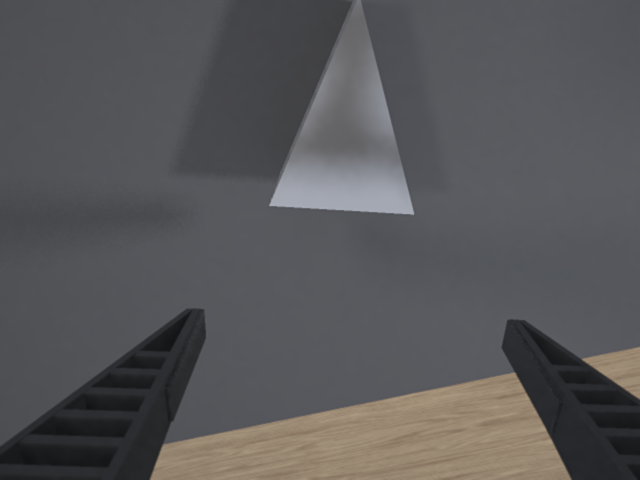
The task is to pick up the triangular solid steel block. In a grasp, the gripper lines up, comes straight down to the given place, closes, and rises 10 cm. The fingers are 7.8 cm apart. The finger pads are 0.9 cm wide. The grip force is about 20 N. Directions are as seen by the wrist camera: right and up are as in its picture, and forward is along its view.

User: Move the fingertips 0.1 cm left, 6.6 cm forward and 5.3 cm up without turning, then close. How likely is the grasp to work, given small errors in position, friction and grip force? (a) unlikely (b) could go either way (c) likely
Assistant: b

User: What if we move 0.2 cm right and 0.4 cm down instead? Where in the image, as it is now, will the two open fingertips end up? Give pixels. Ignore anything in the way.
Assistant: (213, 340) and (512, 350)

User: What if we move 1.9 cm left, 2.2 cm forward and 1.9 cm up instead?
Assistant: (160, 247) and (416, 256)

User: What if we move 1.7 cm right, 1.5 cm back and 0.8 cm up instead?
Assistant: (262, 299) and (600, 311)

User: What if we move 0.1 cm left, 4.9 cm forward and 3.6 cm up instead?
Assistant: (235, 199) and (451, 206)

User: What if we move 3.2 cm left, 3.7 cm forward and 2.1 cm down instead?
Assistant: (135, 368) and (367, 376)

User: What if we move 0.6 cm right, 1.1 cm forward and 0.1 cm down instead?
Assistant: (235, 321) and (510, 331)

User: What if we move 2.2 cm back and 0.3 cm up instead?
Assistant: (181, 327) and (542, 339)
